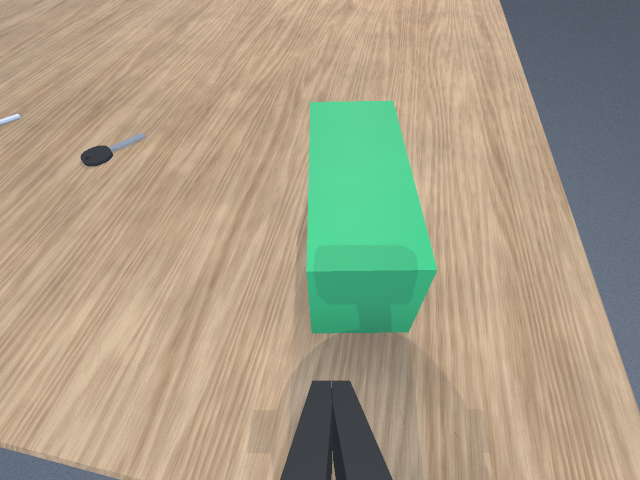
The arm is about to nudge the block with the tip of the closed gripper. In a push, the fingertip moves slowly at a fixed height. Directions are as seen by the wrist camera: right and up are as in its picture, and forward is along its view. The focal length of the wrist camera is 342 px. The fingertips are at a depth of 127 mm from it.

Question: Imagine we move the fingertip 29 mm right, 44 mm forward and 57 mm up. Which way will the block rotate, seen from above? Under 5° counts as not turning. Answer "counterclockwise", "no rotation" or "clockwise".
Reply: counterclockwise

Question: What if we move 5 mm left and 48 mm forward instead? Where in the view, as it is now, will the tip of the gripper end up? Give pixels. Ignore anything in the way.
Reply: (319, 360)

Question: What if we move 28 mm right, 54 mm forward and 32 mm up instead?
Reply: (380, 296)
